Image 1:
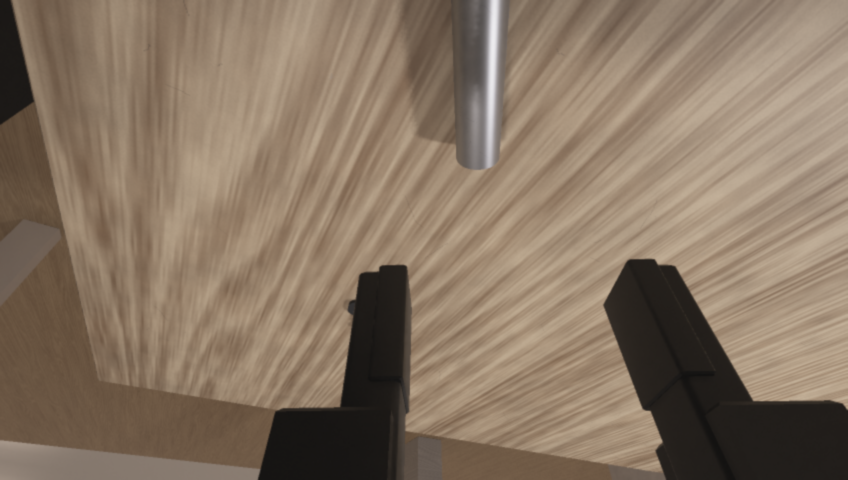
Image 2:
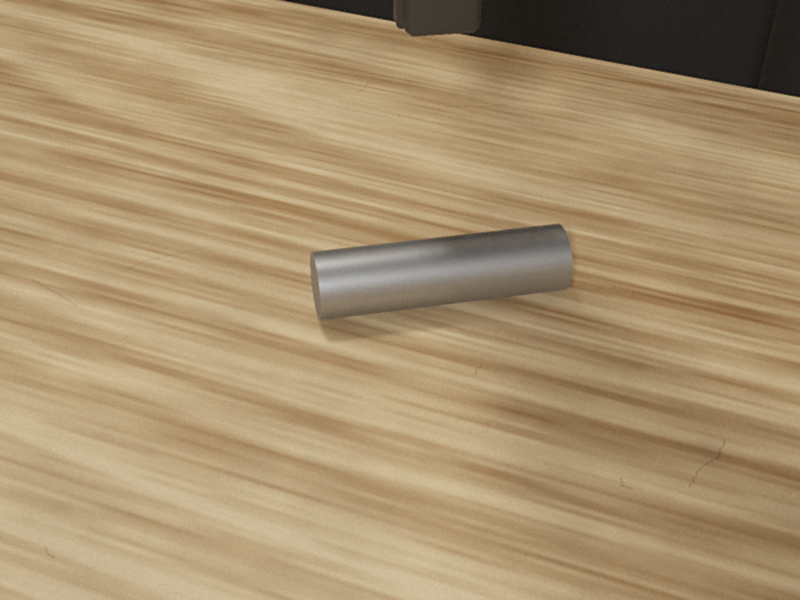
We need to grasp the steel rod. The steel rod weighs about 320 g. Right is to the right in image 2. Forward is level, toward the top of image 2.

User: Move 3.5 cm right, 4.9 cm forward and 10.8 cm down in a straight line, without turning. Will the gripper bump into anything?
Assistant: Yes.
